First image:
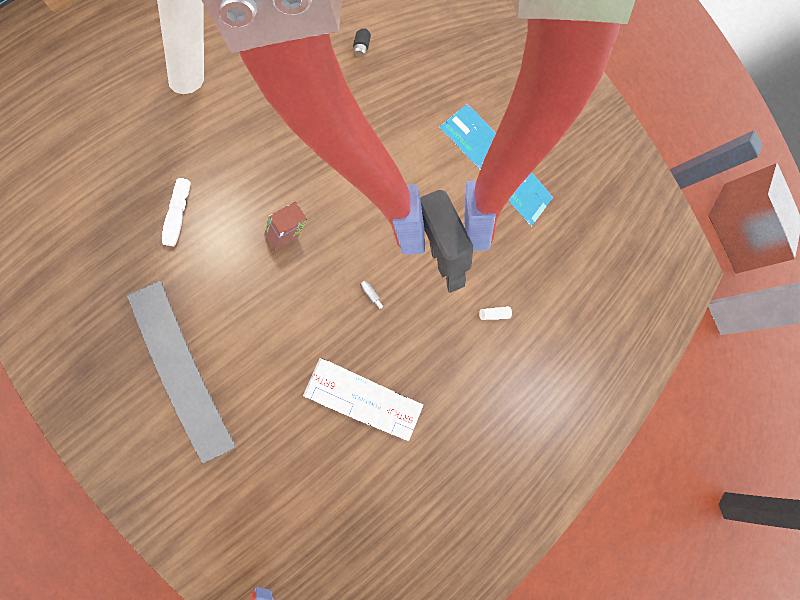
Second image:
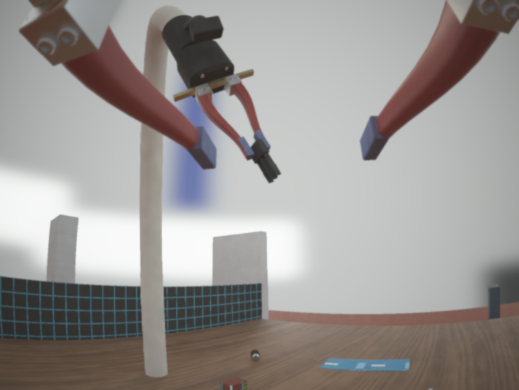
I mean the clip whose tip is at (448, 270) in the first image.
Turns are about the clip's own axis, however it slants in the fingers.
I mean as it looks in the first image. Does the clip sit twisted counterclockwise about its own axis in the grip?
yes
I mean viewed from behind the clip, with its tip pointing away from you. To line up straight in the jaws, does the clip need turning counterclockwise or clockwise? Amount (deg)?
clockwise, 21 degrees
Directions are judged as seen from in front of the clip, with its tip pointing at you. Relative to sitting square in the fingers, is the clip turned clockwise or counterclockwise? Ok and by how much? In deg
clockwise, 21 degrees
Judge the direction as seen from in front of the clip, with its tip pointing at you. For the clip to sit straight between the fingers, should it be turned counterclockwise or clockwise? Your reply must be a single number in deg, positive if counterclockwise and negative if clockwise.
21
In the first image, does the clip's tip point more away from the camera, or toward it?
away
